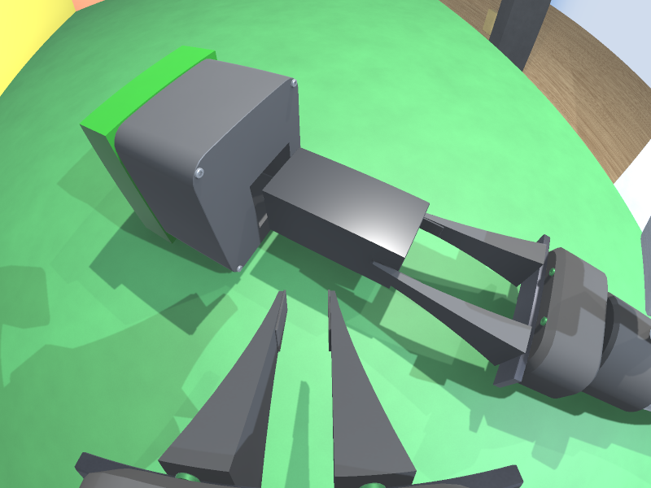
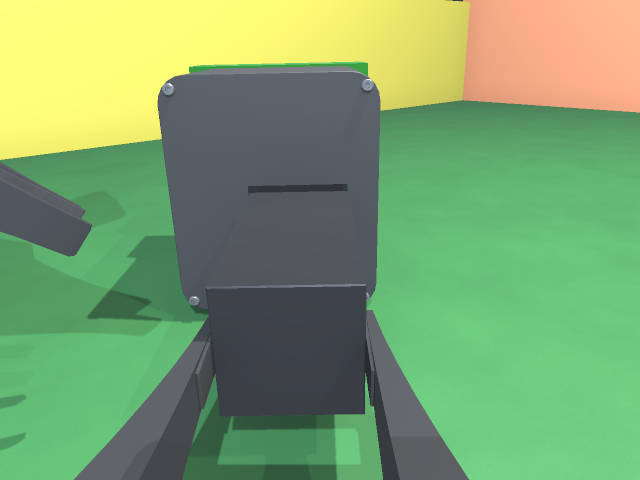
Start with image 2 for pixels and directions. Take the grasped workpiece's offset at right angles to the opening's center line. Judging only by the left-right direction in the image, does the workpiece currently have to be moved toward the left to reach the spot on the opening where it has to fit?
Yes

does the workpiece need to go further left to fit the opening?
yes

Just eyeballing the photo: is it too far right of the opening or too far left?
It's too far right.
